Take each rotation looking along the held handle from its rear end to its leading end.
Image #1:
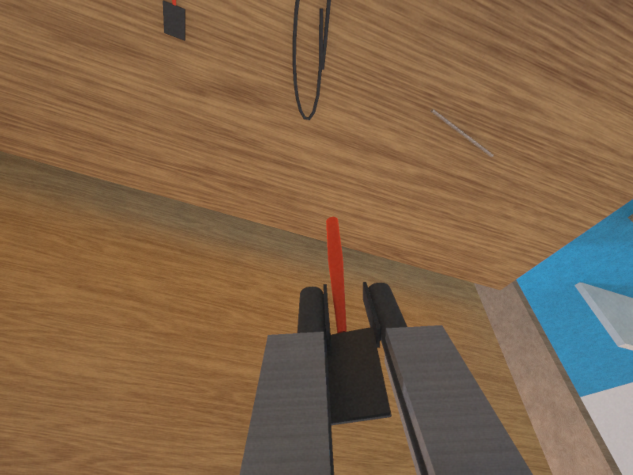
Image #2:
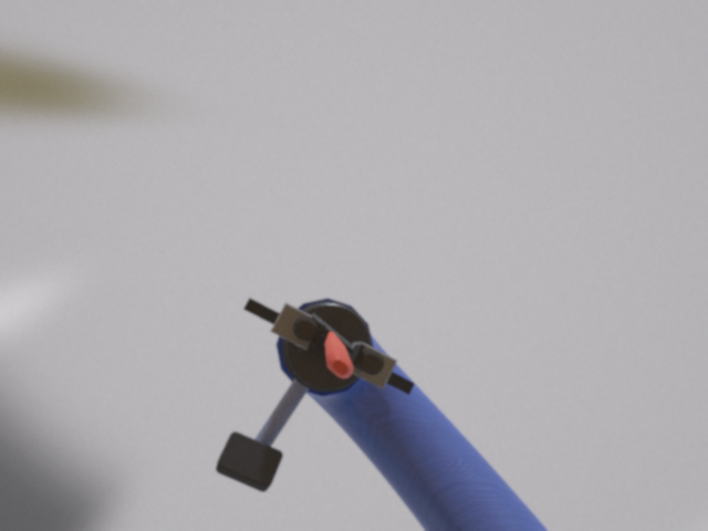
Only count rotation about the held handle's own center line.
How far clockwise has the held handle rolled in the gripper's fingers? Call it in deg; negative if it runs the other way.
-12.2

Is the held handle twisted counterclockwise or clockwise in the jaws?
Counterclockwise
